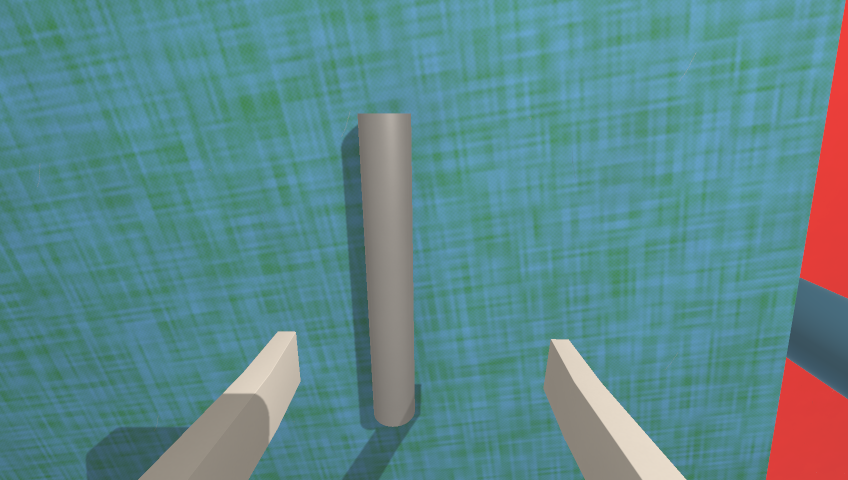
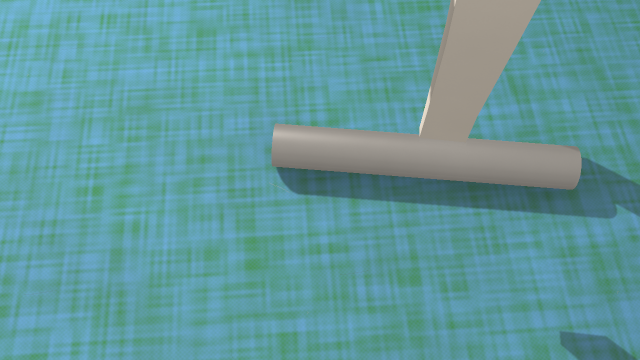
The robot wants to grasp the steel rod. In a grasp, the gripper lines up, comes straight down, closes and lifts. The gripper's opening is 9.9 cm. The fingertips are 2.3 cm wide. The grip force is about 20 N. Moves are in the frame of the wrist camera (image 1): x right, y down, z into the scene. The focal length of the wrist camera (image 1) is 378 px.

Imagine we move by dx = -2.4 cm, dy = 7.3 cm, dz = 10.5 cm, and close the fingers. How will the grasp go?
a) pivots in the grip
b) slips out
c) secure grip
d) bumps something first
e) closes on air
a

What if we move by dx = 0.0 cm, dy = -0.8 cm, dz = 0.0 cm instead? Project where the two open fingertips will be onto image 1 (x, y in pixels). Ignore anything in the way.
(298, 336) and (546, 343)

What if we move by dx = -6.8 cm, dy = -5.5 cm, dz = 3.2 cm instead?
(179, 222) and (383, 228)
